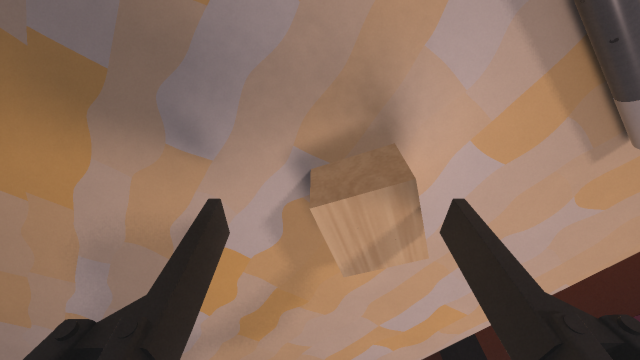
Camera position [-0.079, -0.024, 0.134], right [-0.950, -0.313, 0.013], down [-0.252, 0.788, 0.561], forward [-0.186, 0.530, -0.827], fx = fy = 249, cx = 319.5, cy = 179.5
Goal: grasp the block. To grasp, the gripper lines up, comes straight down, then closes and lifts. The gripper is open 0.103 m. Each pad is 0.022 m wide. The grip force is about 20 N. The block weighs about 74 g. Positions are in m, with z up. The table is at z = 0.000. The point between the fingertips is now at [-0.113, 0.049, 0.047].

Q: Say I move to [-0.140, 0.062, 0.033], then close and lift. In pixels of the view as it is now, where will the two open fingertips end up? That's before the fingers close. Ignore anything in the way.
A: [281, 227] and [462, 227]

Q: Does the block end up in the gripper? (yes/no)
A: yes

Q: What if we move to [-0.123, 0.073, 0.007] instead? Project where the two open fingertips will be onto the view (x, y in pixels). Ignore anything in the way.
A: [256, 205] and [411, 205]

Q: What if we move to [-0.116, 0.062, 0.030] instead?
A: [237, 213] and [422, 213]

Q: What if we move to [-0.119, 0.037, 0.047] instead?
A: [243, 202] and [472, 202]

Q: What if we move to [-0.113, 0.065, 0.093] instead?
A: [180, 341] and [475, 338]

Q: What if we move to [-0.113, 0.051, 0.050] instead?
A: [223, 224] and [444, 224]

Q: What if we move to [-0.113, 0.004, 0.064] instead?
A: [225, 153] and [547, 154]

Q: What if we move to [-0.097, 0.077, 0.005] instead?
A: [215, 198] and [372, 198]
